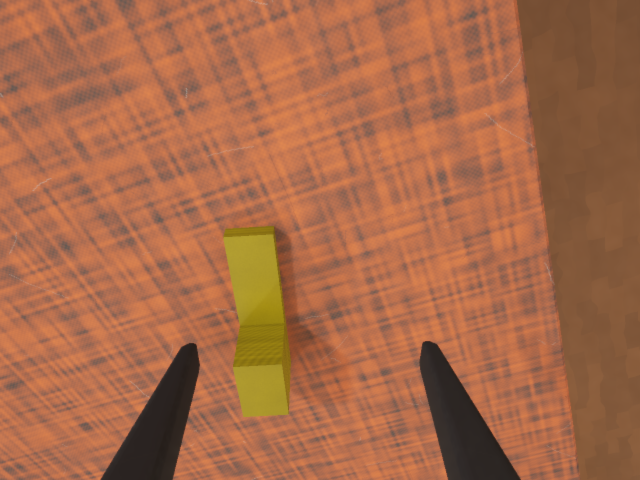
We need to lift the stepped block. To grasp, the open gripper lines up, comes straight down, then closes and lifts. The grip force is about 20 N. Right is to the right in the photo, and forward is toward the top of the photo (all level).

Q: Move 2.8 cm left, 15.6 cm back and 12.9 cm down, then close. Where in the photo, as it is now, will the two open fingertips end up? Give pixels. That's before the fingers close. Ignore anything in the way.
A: (224, 387) and (309, 386)

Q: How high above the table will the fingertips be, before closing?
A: 2.4 cm

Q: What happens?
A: It's held firmly, and lifts cleanly.
